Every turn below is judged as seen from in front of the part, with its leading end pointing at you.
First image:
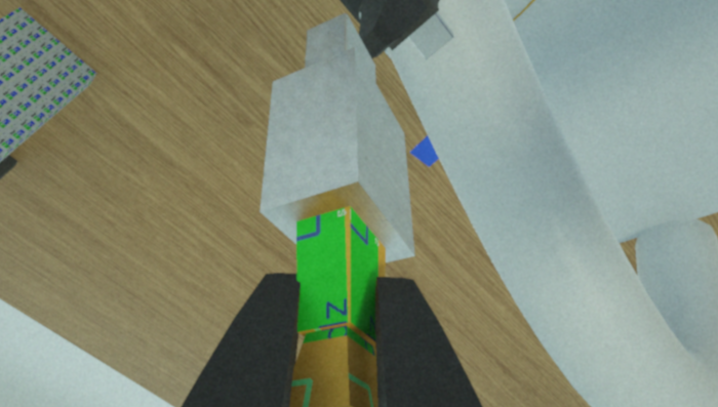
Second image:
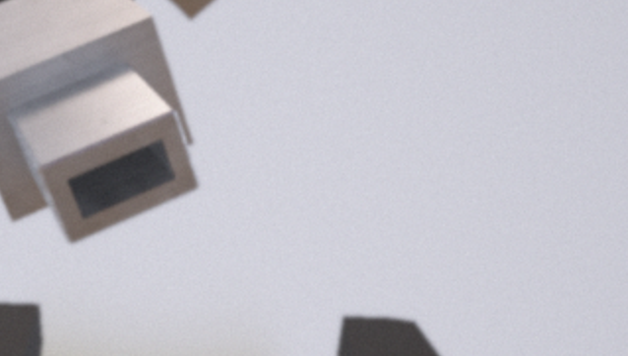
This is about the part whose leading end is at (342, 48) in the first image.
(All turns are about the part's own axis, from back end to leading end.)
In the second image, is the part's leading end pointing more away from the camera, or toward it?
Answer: toward
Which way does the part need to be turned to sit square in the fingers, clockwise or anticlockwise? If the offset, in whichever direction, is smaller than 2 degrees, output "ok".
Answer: anticlockwise
